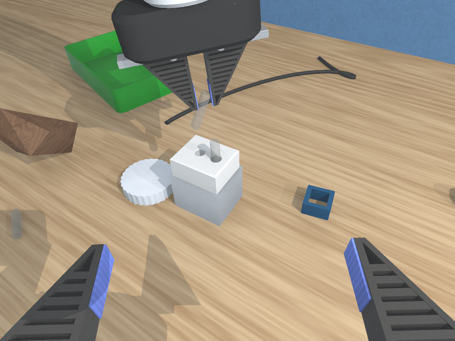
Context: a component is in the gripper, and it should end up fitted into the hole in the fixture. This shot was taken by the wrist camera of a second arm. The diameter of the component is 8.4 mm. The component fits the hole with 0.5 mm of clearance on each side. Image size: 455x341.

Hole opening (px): (199, 152)
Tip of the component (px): (194, 128)
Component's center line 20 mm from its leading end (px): (200, 109)
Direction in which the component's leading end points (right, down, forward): [-0.32, 0.72, 0.61]
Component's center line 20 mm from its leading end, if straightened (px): (192, 109)
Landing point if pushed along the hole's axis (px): (197, 151)
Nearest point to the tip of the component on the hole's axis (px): (197, 129)
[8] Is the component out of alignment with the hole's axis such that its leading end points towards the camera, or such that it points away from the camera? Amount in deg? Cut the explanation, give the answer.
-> 1° towards
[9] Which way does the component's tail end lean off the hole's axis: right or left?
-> Right
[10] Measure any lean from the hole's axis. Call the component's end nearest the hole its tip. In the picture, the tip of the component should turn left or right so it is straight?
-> right
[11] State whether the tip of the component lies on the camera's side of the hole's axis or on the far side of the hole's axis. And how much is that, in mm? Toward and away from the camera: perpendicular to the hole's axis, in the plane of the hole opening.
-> 1.3 mm to the far side
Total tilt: 21°
